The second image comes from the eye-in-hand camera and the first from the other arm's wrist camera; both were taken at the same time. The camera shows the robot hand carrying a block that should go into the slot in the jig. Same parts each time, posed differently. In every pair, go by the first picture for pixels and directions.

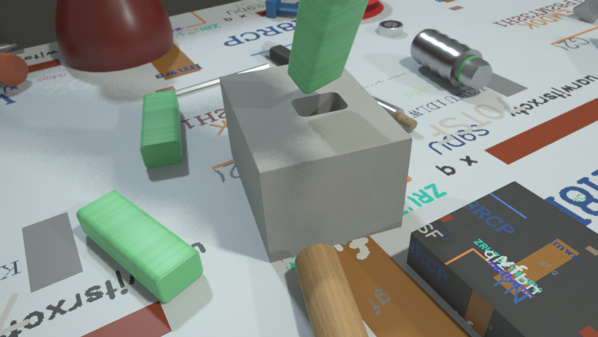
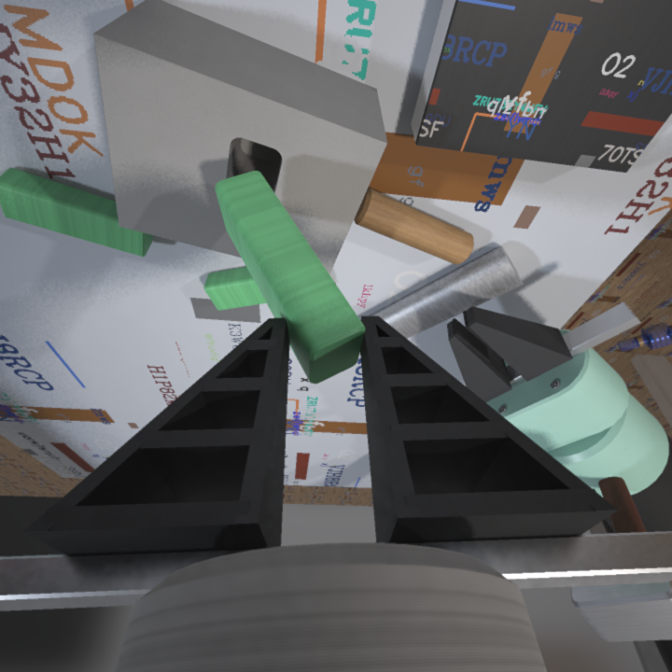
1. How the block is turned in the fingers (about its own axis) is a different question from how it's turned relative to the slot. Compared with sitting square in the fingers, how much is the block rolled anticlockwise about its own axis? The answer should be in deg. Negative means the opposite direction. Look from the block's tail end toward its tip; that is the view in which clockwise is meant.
-2
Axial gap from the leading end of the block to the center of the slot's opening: 16 mm

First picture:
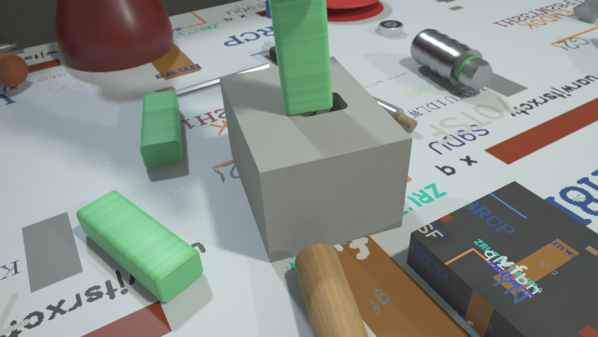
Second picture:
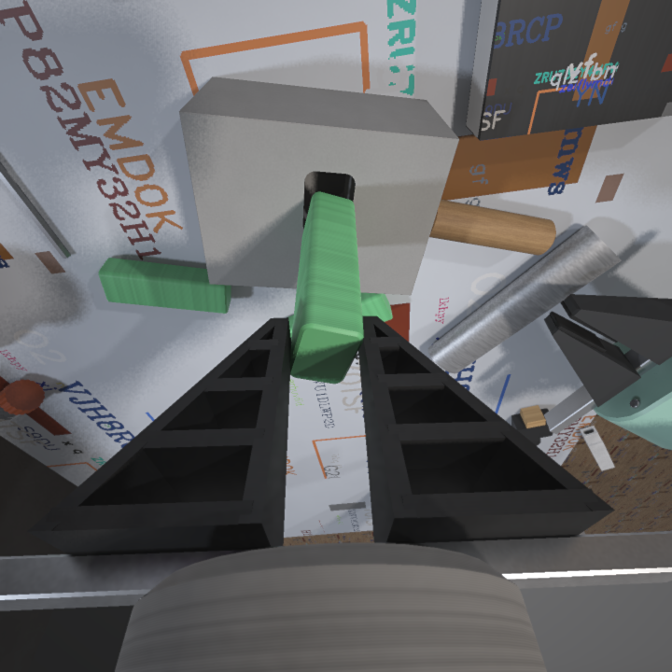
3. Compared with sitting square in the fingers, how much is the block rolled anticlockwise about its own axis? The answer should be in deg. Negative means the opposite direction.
-15
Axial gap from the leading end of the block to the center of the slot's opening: 1 mm

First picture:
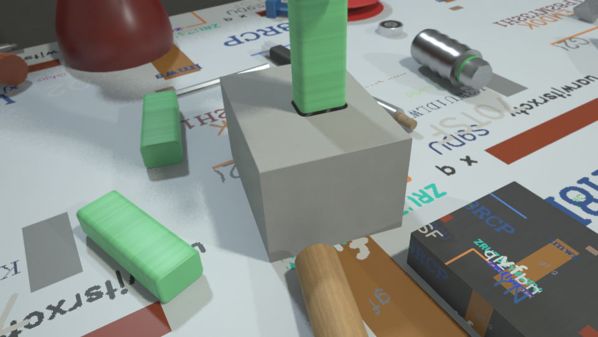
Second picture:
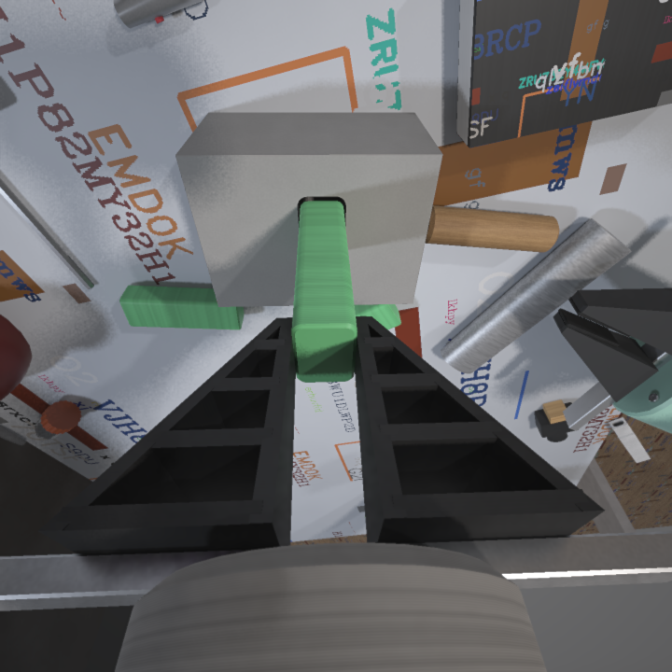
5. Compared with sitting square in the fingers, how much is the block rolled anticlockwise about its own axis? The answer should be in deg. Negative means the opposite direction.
0
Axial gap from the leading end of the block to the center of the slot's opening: 1 mm

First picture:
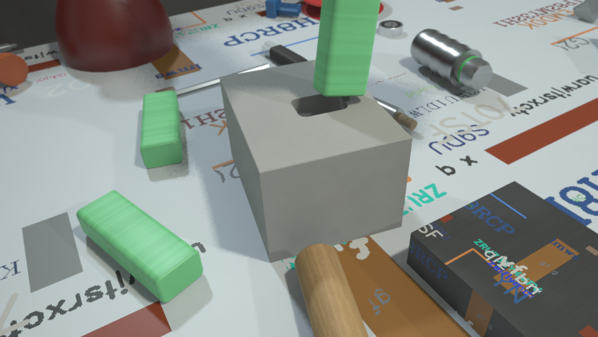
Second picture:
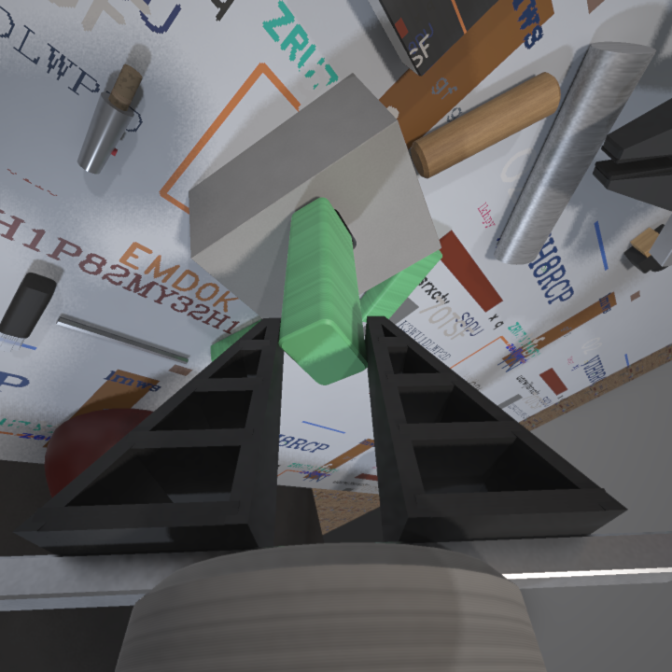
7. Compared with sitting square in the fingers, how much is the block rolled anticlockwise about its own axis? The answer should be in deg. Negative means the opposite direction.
+31
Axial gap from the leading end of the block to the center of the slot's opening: 5 mm

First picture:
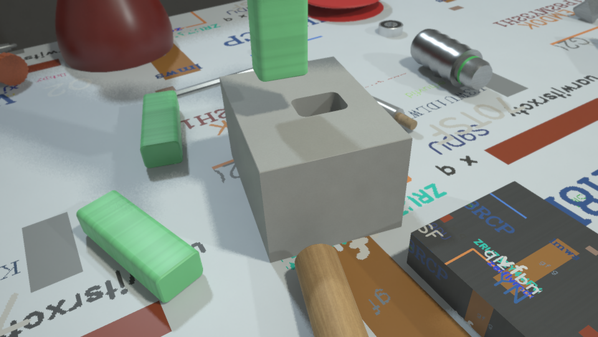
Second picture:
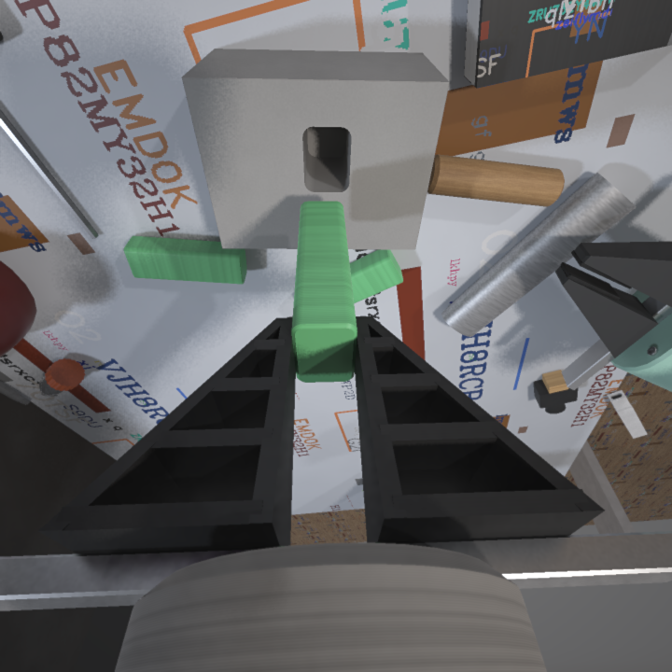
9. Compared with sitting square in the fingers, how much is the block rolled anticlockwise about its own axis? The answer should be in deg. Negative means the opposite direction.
0
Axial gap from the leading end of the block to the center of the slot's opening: 20 mm
